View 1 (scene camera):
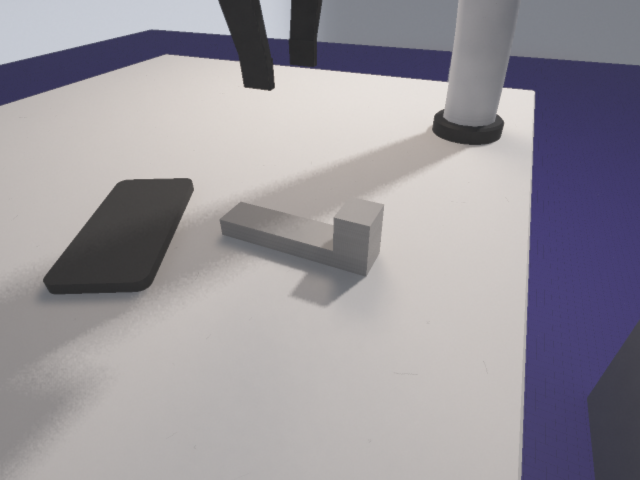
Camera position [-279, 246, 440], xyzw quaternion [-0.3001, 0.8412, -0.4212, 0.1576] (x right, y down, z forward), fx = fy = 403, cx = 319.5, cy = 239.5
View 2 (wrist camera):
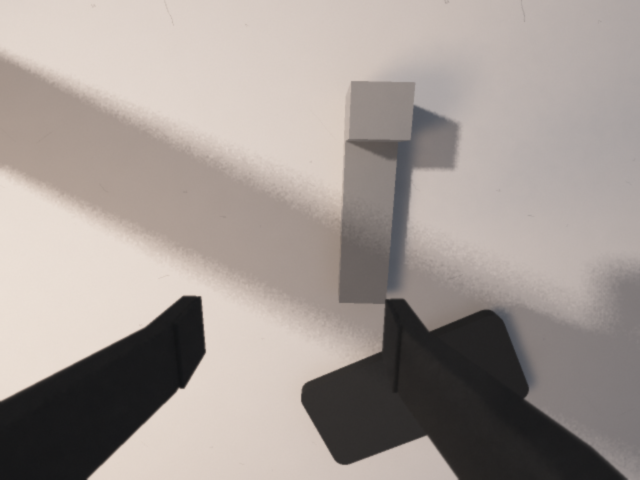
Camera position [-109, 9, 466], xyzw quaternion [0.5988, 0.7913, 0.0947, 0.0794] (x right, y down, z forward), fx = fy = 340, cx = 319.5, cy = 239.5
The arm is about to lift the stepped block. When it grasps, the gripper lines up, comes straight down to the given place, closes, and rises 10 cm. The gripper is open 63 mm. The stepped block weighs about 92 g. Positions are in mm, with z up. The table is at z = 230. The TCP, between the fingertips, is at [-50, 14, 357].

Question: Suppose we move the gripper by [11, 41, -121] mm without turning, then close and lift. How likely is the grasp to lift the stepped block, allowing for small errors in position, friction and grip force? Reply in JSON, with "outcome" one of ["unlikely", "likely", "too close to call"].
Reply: {"outcome": "likely"}
